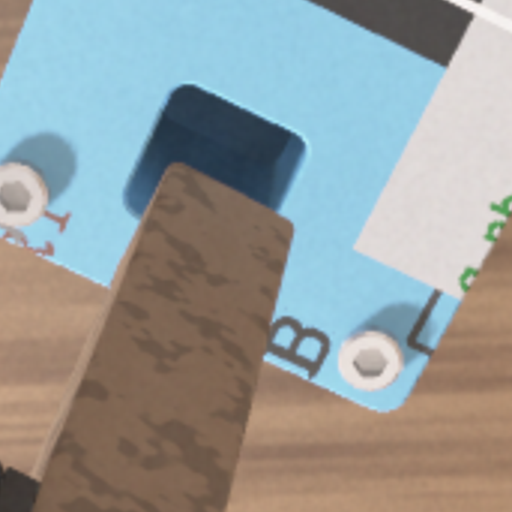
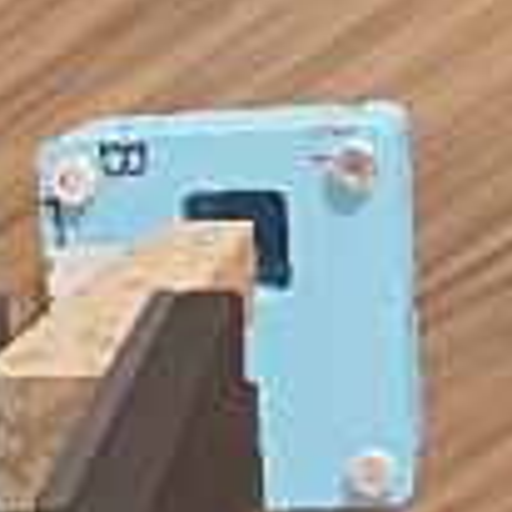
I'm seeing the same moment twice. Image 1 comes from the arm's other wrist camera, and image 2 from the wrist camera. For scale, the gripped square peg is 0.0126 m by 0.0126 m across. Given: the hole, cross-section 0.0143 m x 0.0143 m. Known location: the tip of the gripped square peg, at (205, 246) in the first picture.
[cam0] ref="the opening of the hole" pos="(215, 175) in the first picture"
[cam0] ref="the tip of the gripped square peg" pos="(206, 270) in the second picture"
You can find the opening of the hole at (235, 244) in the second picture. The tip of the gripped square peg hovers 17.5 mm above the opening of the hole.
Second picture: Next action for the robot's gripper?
Turn the gripped square peg 2.2° counterclockwise, as seen from its tail end. Move the gripped square peg 0.9 mm right. Then push it straight in.
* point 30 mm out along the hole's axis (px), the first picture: (179, 299)
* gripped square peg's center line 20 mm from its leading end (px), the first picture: (174, 340)
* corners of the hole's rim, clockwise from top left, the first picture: (177, 77), (314, 143), (251, 268), (119, 207)
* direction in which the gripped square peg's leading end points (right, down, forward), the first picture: [0.12, -0.51, 0.85]
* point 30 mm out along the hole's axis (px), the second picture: (196, 288)
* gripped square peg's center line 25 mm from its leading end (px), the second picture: (171, 309)
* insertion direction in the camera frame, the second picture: [0.01, -0.27, 0.96]
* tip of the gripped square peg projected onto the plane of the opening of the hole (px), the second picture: (229, 246)
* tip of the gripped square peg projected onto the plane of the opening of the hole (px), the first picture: (225, 178)
